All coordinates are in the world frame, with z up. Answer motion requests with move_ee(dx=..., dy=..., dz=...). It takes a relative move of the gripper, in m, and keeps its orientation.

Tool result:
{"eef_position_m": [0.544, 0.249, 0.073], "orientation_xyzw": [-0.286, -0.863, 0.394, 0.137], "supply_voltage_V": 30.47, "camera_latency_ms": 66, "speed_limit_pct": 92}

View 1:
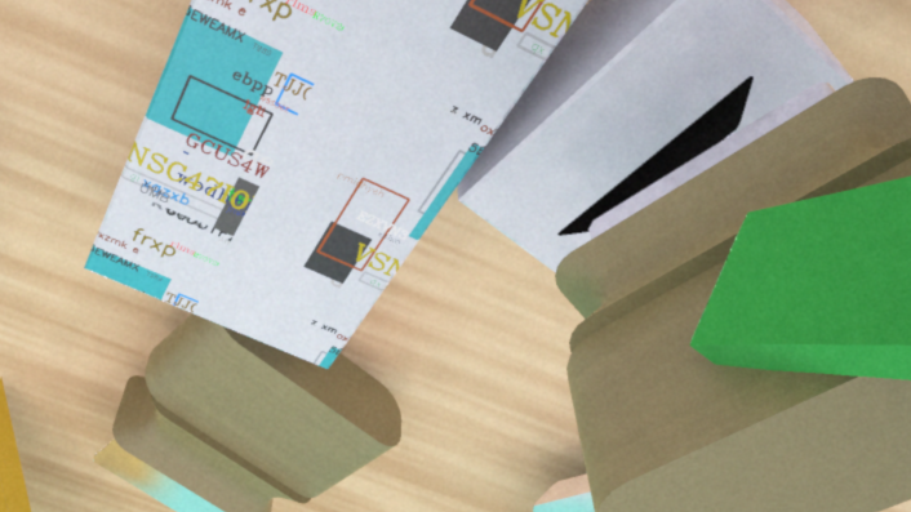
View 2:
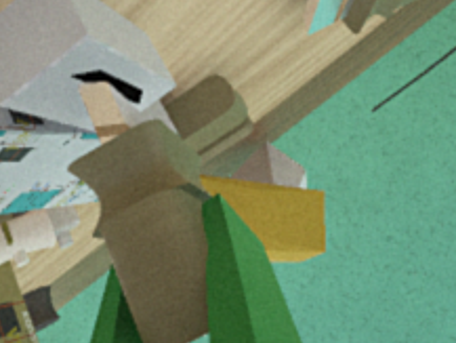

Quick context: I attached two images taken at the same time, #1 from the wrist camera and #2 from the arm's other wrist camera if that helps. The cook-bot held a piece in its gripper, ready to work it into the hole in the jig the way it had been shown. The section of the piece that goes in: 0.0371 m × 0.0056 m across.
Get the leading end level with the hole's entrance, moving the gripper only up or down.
move_ee(dx=0.000, dy=0.000, dz=-0.008)
